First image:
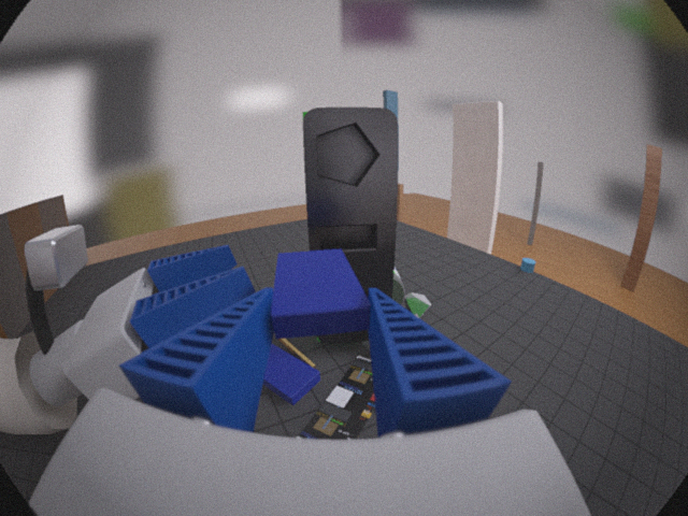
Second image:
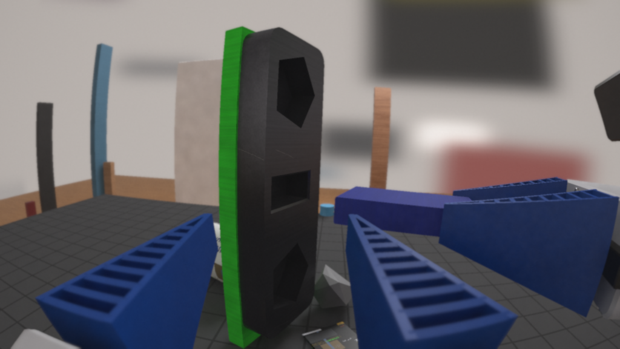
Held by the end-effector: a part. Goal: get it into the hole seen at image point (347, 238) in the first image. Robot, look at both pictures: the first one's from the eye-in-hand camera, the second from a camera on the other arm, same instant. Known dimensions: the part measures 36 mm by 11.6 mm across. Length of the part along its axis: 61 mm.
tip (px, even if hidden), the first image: (310, 260)
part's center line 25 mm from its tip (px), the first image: (313, 279)
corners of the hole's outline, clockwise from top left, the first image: (318, 228), (375, 225), (375, 248), (319, 251)
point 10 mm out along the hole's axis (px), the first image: (348, 243)
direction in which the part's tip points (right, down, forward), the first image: [-0.20, -0.36, 0.91]
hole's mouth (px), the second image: (292, 189)
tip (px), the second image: (345, 202)
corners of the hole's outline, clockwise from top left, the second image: (272, 178), (309, 171), (308, 198), (272, 211)
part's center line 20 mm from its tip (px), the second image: (386, 207)
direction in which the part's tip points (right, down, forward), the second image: [-0.92, -0.09, 0.37]
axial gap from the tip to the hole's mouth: 45.4 mm
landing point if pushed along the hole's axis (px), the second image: (268, 190)
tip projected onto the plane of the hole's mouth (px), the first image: (312, 236)

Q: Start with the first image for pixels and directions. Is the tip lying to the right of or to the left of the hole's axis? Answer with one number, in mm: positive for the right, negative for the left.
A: -25.7

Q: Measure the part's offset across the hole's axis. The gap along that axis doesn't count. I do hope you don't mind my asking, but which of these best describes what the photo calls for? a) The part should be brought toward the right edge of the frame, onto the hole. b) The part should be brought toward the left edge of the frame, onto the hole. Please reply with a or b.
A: a

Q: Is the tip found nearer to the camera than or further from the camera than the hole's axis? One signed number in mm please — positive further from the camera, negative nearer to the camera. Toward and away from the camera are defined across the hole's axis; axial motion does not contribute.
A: -4.8

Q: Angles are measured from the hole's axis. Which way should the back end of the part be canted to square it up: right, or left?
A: It should be canted left.

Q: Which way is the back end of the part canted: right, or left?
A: It's canted right.
